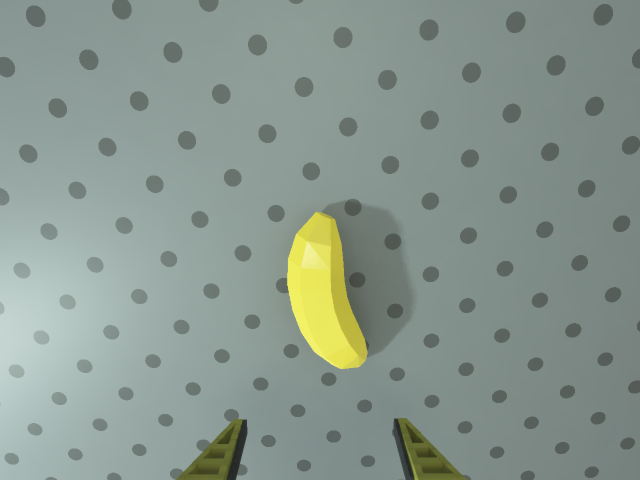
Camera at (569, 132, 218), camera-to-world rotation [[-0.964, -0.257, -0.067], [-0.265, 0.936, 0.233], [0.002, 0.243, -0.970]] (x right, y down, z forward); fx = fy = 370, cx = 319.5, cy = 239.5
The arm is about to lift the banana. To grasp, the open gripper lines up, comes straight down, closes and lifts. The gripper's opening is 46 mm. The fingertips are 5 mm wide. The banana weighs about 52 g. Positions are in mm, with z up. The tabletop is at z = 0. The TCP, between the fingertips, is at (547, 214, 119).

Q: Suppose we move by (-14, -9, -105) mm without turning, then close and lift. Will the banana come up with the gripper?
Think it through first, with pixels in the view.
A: Open fingertips: (308, 287) and (386, 287)
Their height above the table: 14 mm
Way in: a finger hits the banana at (306, 301).
Answer: No.
